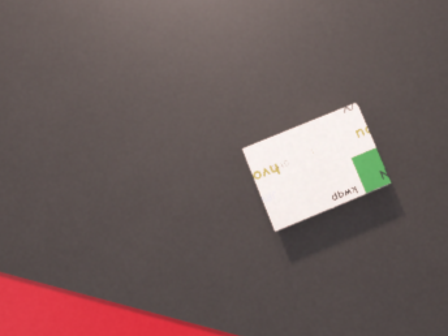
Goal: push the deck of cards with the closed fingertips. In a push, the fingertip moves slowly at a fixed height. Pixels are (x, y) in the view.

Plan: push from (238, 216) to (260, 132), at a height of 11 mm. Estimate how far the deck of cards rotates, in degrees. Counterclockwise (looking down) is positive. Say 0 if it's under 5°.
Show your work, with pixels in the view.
In the view, it goes mostly up.
The center of mass is at (316, 167).
The push's line passes left of the center of mass.
Pushing up, left of the center of mass, turns it clockwise.
Answer: -27
